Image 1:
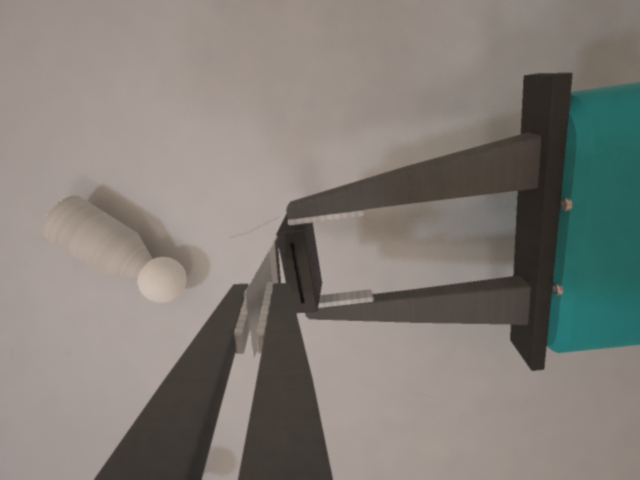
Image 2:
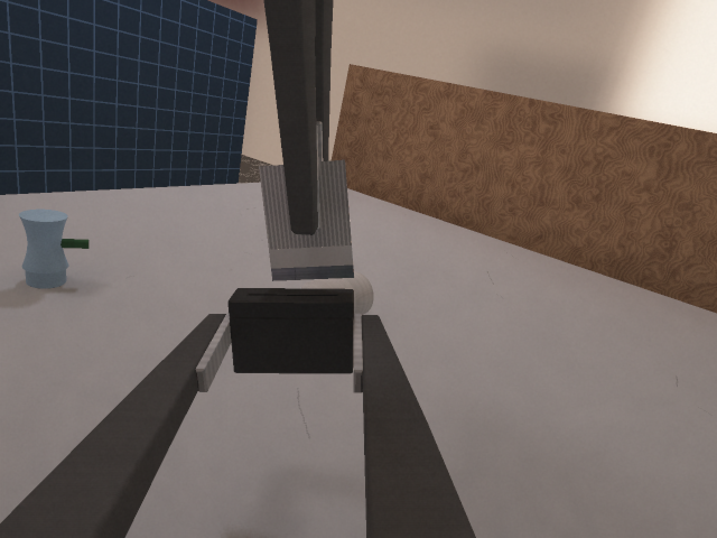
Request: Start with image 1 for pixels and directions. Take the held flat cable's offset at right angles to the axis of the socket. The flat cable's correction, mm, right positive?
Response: 7.7 mm

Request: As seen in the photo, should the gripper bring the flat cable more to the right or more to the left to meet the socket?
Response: It should bring it more to the right.

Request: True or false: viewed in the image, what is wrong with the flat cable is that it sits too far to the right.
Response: False

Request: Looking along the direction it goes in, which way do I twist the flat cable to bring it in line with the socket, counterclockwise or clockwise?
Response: Twist it 8° counterclockwise.

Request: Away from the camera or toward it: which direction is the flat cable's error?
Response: Toward the camera.

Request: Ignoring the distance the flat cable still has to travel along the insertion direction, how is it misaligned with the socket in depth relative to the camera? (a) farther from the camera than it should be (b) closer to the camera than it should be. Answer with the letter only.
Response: b

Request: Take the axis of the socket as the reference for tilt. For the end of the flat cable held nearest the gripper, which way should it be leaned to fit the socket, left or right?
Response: right

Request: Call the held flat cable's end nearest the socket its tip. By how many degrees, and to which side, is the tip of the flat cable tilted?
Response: 3° to the right

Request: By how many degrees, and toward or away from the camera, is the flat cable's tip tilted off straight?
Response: 7 degrees, toward the camera.
